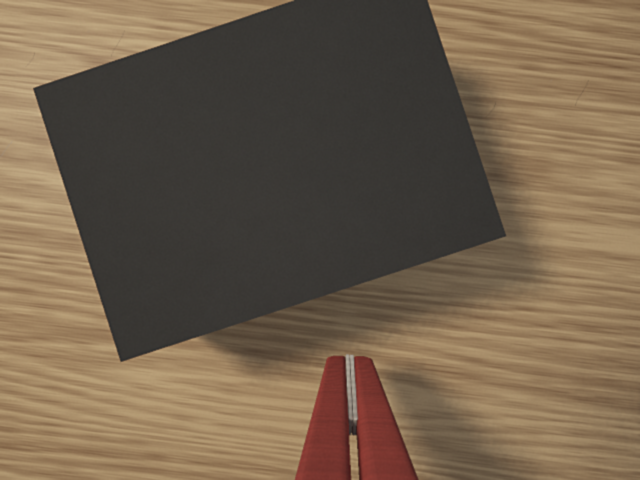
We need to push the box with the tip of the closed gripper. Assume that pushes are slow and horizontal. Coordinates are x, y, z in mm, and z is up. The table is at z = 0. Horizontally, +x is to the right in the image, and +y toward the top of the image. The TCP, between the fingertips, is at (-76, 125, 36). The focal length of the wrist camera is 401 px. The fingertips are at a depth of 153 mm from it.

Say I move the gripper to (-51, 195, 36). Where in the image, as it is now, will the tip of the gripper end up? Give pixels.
(413, 177)

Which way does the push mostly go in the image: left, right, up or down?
up

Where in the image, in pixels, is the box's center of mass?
(277, 175)

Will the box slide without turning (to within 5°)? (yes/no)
no
